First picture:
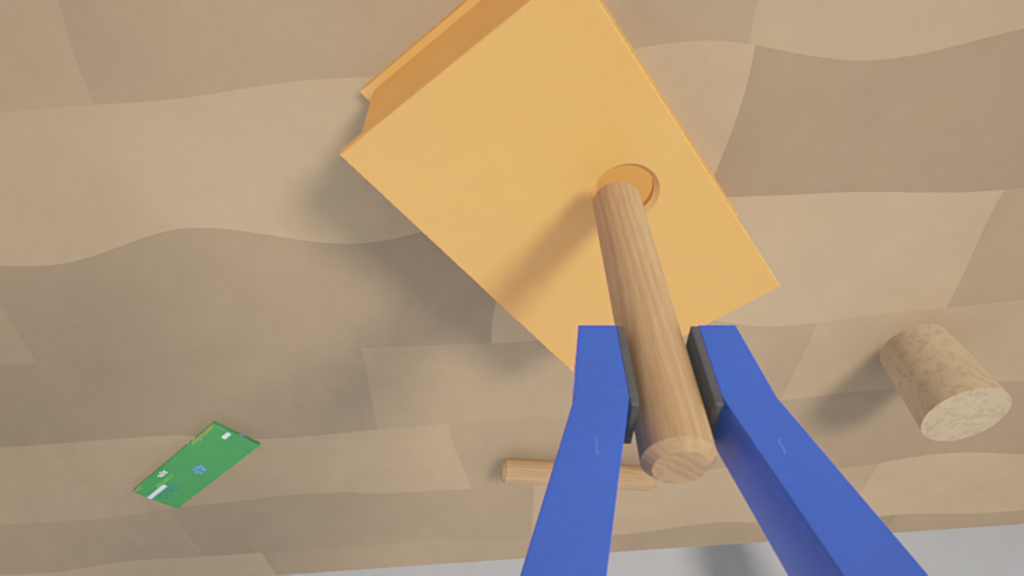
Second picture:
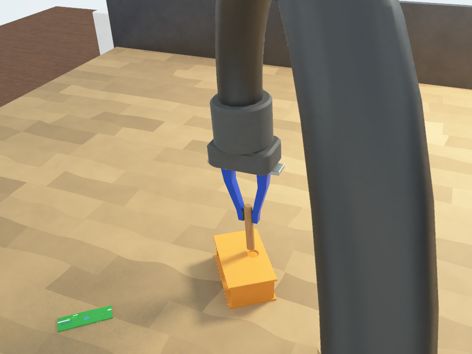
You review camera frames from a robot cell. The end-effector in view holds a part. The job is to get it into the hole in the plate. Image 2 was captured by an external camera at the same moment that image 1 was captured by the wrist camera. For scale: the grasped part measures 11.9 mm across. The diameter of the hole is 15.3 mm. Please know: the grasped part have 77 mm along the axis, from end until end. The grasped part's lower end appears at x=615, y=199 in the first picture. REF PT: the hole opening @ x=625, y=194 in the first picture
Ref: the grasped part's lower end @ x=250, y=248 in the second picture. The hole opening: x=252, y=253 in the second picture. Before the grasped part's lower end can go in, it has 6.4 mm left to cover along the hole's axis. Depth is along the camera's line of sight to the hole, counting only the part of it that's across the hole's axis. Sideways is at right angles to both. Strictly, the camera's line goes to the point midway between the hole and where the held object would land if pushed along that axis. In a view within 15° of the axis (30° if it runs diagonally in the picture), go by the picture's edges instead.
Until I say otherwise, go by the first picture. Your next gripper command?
Tilt the part's back end 3° right, pivoting on its leading end. Shift the part 3 mm right and 4 mm away from the camera. Then guide it straight in.
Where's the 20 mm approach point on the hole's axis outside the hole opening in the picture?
x=642, y=239
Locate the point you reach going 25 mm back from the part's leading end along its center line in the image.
x=630, y=260
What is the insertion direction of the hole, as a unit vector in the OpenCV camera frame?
[-0.05, -0.64, 0.77]
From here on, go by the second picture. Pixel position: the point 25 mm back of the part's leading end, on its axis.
x=249, y=234
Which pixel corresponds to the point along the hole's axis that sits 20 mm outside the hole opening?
x=252, y=243
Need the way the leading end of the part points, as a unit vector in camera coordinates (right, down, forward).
[0.07, 0.84, 0.53]
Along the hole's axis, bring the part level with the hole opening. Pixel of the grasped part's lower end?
x=250, y=251
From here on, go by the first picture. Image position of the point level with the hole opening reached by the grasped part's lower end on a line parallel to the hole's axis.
x=611, y=185
